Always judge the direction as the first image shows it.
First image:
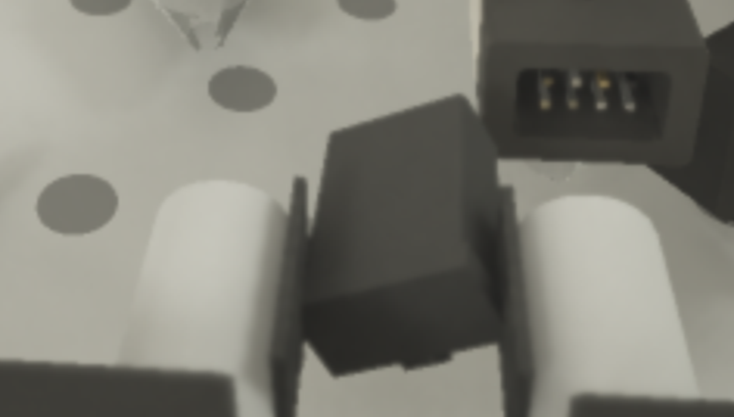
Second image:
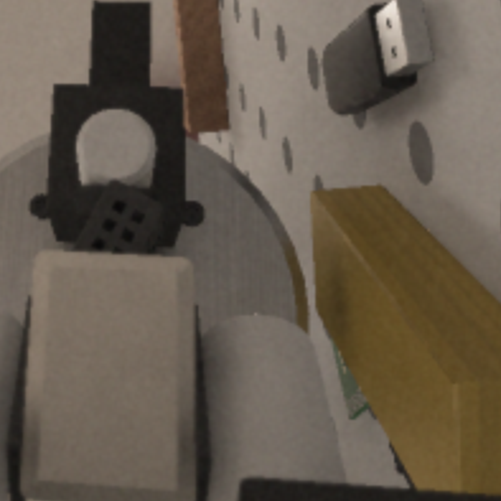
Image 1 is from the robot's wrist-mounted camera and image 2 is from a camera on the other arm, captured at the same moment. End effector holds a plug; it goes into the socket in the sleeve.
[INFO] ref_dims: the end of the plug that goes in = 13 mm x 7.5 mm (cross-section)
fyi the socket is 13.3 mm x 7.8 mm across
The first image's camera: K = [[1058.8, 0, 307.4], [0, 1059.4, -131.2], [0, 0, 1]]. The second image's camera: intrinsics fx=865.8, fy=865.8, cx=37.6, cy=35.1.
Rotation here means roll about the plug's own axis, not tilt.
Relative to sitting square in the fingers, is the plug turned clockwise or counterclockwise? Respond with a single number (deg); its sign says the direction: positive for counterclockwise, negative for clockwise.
+27

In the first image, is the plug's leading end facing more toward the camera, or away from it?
away
